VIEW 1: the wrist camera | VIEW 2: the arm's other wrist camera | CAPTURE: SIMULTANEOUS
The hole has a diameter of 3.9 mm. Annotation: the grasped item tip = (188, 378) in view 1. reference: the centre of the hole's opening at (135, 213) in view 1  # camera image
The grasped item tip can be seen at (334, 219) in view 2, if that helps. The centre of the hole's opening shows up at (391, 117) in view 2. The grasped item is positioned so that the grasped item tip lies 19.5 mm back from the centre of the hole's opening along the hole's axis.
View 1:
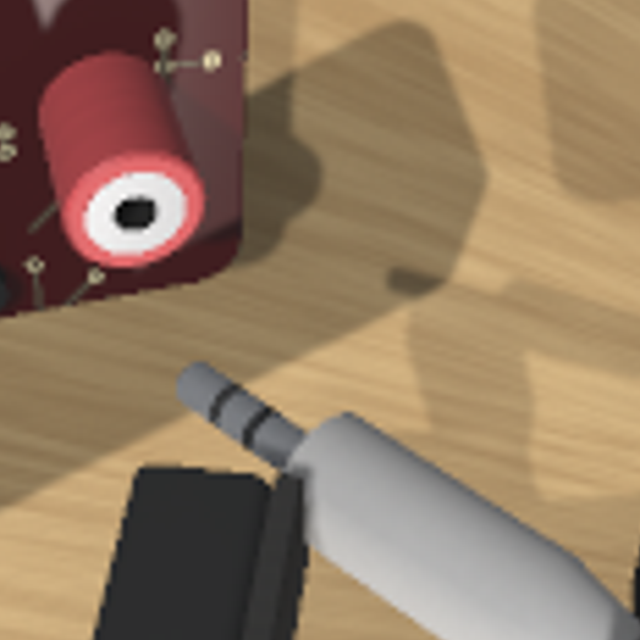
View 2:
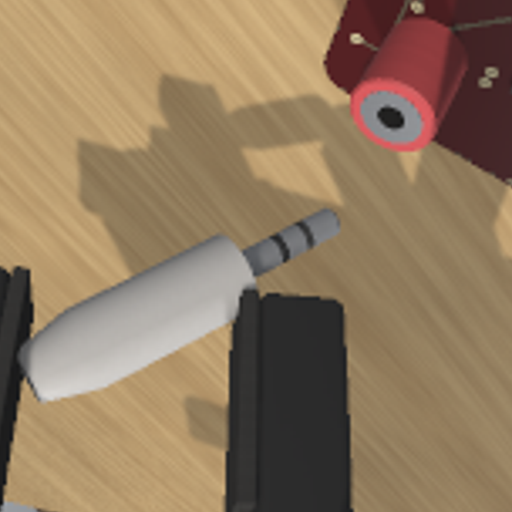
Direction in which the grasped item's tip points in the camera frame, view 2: [0.86, -0.41, 0.30]
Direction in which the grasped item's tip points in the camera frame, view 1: [-0.79, -0.46, 0.40]
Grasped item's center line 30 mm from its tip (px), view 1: (498, 591)
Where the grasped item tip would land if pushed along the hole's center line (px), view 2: (391, 117)
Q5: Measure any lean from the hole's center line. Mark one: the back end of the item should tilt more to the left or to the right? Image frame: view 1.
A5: left
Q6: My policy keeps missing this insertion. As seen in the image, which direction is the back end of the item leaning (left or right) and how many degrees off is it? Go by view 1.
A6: Right, 29 degrees
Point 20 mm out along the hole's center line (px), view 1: (189, 384)
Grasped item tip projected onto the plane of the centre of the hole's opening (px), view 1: (136, 213)
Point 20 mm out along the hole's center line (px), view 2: (332, 222)
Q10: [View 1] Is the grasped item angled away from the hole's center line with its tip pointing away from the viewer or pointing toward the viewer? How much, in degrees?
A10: 0 degrees
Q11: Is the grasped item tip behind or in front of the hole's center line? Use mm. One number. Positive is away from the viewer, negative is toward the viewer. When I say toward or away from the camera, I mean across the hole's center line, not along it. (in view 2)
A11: 0.0
